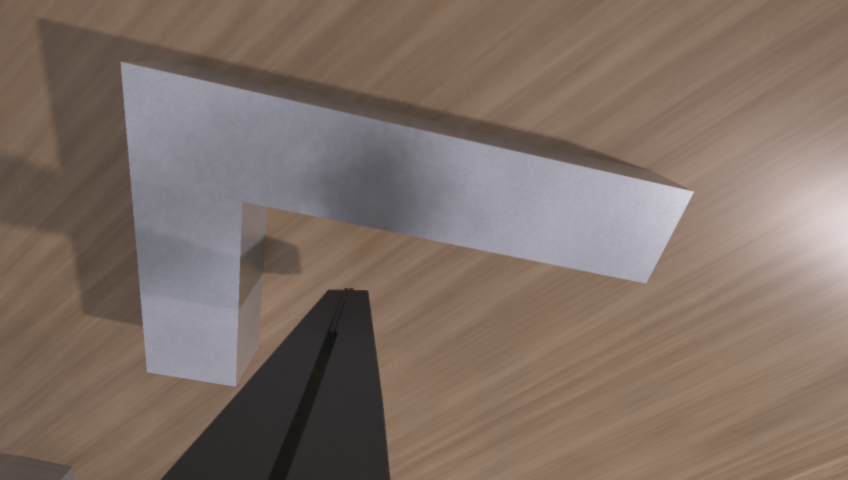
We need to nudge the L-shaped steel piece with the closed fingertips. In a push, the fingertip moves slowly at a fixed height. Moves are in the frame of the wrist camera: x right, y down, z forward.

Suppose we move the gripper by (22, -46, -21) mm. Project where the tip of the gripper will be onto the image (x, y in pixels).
(417, 136)

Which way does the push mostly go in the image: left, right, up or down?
up

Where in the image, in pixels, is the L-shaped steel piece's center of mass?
(343, 210)

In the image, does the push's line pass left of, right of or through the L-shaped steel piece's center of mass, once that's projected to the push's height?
Right of it

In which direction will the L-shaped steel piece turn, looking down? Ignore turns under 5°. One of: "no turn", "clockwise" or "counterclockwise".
counterclockwise
